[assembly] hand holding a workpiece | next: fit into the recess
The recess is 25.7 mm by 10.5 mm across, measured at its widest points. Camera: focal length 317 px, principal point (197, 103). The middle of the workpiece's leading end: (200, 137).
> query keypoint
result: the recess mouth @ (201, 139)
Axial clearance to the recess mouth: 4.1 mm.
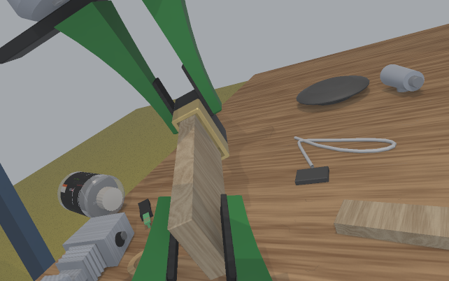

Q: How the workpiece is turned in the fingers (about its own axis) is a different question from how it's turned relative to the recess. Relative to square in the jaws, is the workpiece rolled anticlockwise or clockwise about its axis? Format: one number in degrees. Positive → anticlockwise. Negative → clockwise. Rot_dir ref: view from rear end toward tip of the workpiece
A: 29
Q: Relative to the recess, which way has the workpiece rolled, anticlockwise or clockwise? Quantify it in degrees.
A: 0 degrees
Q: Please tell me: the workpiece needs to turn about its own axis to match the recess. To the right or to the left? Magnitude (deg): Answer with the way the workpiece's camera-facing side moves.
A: 0 degrees
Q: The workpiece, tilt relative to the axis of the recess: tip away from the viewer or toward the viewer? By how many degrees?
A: 0 degrees
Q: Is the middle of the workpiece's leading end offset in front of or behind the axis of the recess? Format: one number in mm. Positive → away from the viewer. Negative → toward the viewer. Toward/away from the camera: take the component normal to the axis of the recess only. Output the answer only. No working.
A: -3.6
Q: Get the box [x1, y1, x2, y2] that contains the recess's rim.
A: [176, 112, 225, 165]
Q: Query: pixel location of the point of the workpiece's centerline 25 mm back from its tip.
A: (201, 173)
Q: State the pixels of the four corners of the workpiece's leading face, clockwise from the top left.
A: (179, 121), (194, 114), (220, 153), (206, 160)
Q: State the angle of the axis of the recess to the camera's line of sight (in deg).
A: 31
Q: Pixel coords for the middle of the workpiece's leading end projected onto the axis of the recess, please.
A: (201, 144)
